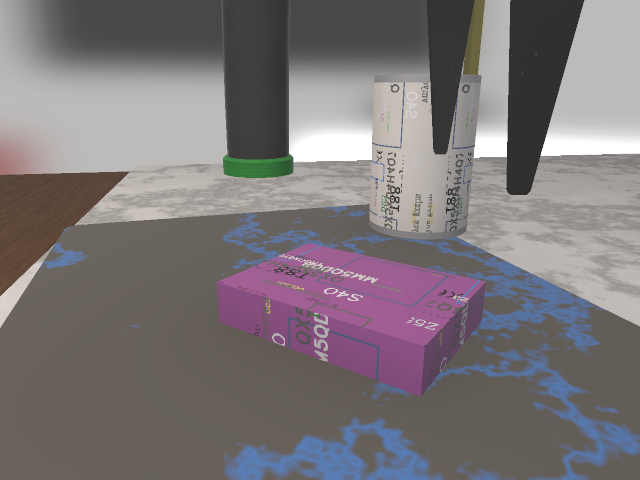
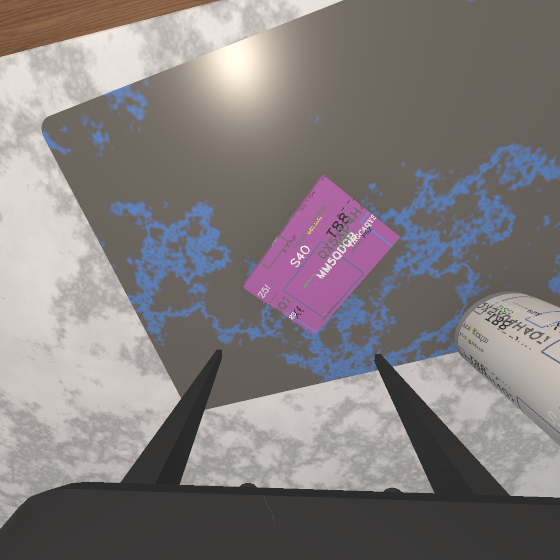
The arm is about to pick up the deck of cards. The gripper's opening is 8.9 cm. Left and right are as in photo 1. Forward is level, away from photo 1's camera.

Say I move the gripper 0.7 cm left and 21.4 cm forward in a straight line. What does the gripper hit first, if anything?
The can
